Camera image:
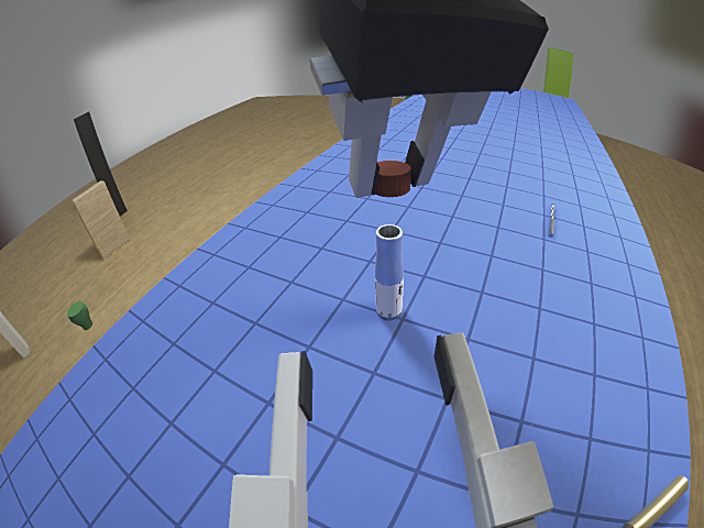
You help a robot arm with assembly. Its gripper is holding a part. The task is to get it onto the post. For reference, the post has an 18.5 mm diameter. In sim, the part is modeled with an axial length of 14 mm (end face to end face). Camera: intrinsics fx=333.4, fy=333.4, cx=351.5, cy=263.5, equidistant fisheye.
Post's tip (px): (389,231)
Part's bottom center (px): (390,188)
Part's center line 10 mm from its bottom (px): (390,174)
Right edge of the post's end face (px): (402,231)
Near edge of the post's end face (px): (389,239)
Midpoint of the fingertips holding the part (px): (389,181)
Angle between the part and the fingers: 28 degrees
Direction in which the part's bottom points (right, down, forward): [0.06, 0.78, 0.62]
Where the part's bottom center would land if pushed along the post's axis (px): (390,231)
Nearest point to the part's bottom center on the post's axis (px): (388,188)
